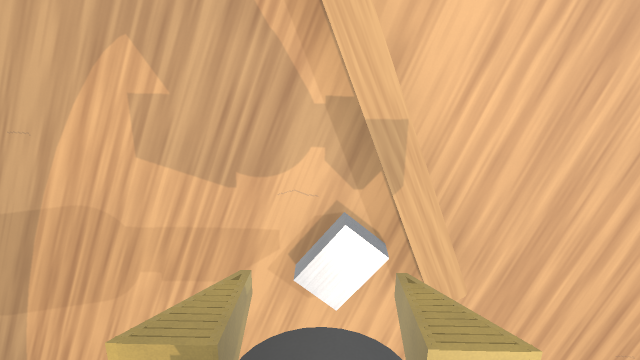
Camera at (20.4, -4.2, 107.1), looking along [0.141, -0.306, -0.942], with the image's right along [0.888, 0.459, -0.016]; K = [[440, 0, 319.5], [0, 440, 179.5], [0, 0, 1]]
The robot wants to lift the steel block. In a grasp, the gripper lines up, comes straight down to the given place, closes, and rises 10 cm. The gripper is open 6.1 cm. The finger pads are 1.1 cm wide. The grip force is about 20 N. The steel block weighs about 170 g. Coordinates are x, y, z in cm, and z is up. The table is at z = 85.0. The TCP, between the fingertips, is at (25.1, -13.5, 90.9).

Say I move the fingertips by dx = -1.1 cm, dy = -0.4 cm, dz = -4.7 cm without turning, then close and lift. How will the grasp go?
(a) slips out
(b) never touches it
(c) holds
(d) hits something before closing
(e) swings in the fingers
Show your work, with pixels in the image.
Open fingertips: (244, 229) and (360, 231)
Their height above the table: 1.2 cm
Way in: a finger hits the steel block at (366, 245).
Answer: d
